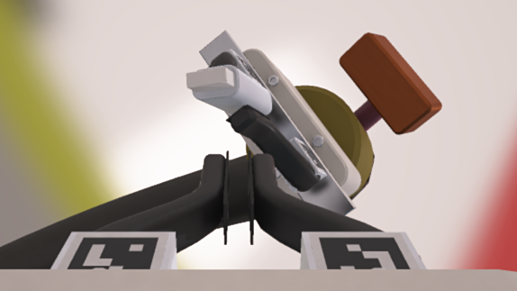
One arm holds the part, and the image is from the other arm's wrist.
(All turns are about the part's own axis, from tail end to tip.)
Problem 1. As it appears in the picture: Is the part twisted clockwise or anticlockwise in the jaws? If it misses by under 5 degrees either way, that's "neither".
clockwise
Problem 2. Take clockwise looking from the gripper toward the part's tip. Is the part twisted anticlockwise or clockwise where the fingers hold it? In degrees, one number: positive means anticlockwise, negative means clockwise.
32
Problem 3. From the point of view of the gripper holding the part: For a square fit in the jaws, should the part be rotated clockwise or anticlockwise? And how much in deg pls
32 degrees clockwise
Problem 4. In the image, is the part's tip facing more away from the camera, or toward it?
toward
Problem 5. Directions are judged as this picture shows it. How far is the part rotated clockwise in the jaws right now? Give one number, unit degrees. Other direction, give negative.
32
